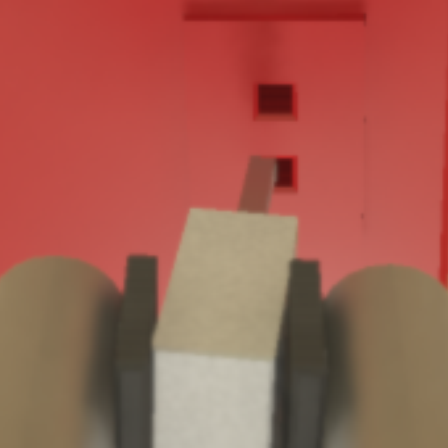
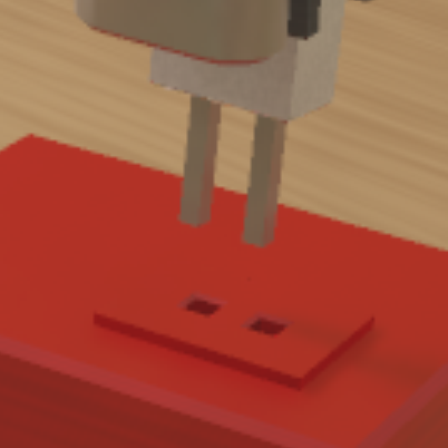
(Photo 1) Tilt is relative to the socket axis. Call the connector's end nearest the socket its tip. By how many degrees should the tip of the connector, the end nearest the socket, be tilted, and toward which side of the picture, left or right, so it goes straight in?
4° to the left

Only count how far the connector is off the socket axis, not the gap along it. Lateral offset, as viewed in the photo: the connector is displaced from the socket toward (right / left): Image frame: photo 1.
Left

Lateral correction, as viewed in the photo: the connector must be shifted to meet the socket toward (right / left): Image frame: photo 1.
Right

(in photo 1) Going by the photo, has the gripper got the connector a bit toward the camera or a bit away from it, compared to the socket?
A bit away from the camera, 2.3 mm.

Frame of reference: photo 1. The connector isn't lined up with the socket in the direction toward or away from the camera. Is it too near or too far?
Too far

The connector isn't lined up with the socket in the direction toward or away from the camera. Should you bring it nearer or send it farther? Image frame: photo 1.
Nearer

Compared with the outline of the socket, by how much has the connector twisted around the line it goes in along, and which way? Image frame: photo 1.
Clockwise, 3°.

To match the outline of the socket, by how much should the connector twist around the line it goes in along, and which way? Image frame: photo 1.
Anticlockwise, 3°.

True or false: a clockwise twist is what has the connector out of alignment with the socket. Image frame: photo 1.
True
